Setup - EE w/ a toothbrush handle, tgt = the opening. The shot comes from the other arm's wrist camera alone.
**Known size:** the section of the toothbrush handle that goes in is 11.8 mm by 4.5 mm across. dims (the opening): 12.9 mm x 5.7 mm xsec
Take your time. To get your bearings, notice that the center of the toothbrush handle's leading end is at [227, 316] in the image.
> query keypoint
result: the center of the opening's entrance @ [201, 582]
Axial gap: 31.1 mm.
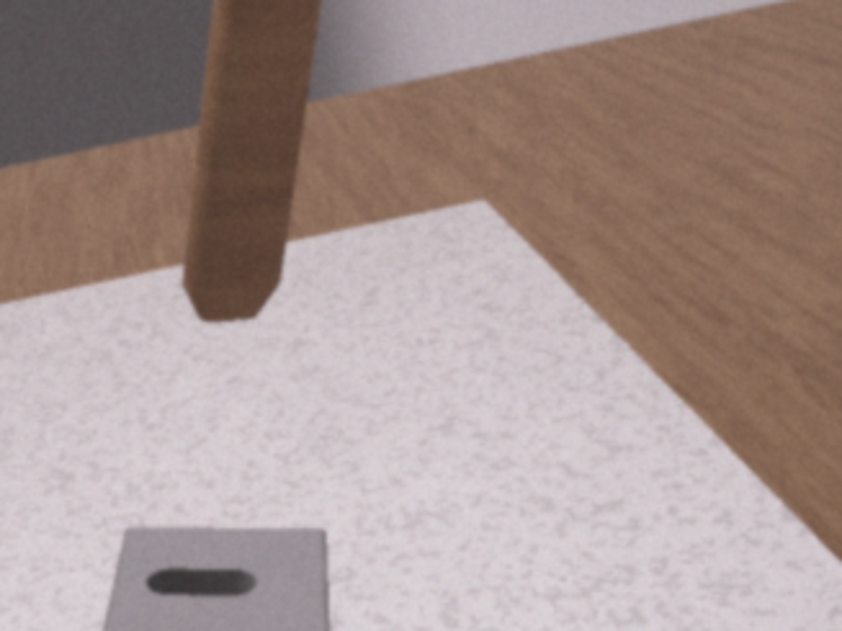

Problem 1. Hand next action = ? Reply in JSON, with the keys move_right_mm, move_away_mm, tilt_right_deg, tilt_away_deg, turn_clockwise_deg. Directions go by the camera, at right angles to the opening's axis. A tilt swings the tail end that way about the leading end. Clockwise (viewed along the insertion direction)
{"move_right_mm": -3.6, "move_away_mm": -5.2, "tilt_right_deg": -8, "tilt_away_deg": 0, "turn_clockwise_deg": 31}
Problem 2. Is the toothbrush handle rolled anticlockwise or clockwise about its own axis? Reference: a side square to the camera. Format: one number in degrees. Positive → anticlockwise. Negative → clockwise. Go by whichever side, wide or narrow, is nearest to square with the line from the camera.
+31
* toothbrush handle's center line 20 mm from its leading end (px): [250, 140]
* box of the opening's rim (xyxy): [146, 568, 256, 596]
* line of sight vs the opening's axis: 57°
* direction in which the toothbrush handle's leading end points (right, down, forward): [-0.12, 0.91, 0.41]
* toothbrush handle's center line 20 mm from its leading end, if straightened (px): [224, 139]
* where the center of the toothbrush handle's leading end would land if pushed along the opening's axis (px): [231, 557]
